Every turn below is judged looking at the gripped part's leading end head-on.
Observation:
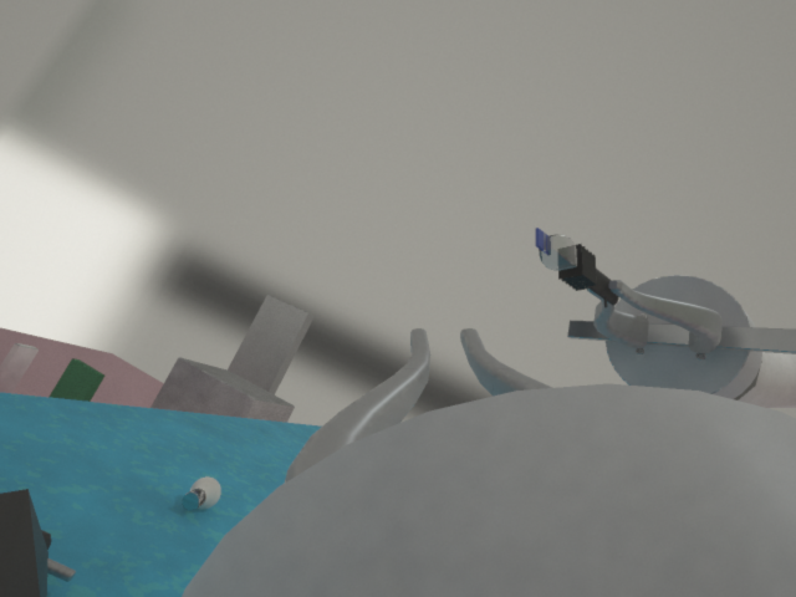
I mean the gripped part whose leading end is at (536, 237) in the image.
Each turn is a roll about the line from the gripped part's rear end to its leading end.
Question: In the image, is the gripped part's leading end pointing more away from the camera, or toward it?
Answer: Toward
